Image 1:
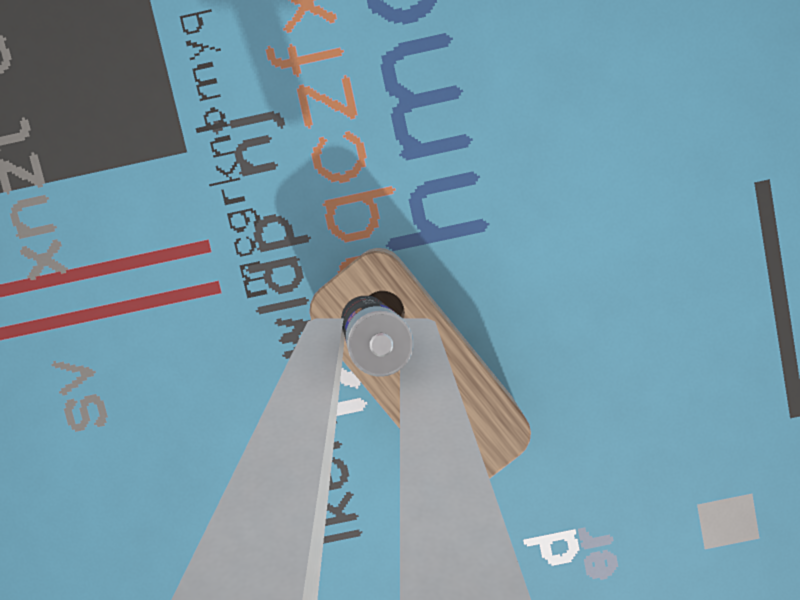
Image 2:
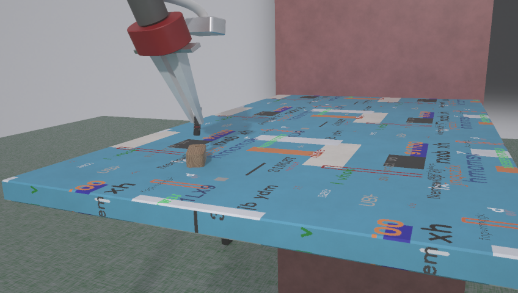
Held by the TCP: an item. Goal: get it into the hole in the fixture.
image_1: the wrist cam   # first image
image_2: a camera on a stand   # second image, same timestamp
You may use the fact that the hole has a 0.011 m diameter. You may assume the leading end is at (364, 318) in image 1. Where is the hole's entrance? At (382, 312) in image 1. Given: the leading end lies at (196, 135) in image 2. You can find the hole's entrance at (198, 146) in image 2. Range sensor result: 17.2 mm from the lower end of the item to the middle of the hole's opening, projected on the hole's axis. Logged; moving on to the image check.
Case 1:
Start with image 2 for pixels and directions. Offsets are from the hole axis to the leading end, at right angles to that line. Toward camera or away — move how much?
3.1 mm toward the camera.

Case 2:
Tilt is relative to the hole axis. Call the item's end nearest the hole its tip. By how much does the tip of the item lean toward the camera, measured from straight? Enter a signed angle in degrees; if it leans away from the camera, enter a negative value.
-2°

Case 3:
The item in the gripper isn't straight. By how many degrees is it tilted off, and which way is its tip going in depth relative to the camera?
2°, tip away from the camera

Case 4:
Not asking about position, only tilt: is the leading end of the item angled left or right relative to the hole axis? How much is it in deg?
left, 7°

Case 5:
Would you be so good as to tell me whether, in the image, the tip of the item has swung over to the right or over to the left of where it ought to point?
It has swung 7° over to the left.

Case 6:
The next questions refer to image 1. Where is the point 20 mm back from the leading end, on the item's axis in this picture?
(370, 328)

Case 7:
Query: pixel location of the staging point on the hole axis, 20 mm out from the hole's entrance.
(380, 324)

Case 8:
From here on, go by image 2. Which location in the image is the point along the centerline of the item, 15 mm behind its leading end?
(197, 125)

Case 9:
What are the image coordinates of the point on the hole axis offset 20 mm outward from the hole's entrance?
(197, 133)

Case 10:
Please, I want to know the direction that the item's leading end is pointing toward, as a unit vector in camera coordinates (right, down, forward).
[-0.10, 0.96, 0.25]

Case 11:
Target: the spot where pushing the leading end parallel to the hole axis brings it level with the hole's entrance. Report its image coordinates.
(197, 145)

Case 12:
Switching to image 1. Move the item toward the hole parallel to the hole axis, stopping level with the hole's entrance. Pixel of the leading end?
(368, 309)
